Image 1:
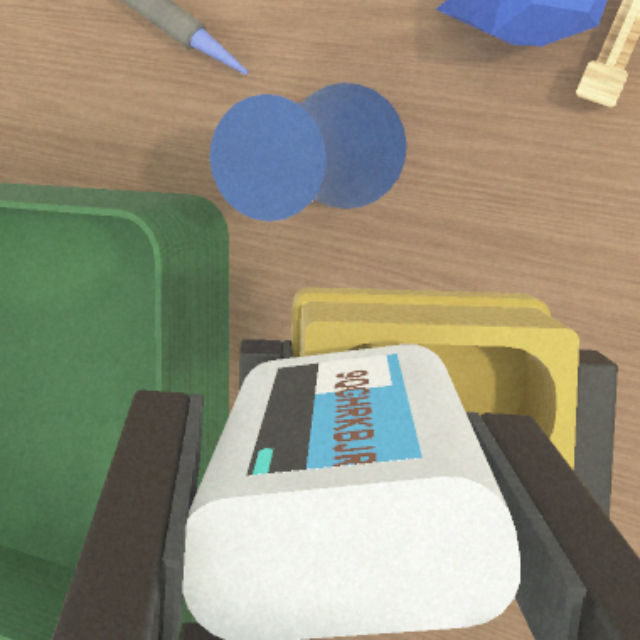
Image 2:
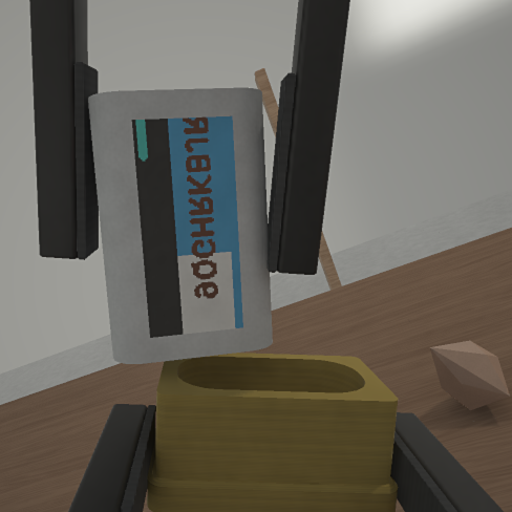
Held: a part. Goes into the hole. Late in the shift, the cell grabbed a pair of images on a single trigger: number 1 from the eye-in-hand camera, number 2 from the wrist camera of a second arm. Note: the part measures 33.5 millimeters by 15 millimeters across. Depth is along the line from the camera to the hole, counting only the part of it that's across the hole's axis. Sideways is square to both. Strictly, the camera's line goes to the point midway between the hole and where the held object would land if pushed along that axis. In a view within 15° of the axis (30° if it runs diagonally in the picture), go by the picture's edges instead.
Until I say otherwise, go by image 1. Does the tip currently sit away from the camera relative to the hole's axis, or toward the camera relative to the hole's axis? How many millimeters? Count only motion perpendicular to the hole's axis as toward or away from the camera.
Toward, 9 mm
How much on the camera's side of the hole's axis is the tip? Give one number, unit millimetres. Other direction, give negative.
9
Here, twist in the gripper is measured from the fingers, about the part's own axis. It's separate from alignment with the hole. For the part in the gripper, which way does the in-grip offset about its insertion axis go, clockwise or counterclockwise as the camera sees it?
counterclockwise
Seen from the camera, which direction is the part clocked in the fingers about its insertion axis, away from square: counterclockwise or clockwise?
counterclockwise
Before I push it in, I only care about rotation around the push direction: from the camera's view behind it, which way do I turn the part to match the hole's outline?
Clockwise
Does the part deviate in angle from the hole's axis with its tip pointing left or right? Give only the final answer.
Right
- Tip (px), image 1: x=344, y=397
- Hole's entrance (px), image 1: x=438, y=403
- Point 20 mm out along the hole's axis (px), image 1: x=468, y=450
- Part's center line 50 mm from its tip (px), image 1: x=343, y=559
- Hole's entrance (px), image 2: x=269, y=372
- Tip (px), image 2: x=193, y=346
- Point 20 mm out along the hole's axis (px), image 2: x=274, y=278
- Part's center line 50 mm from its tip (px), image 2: x=176, y=100
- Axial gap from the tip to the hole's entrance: 5 mm
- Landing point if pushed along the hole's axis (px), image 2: x=192, y=367
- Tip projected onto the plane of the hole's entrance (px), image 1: x=341, y=389
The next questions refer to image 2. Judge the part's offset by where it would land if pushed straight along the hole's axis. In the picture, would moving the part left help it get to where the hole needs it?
No
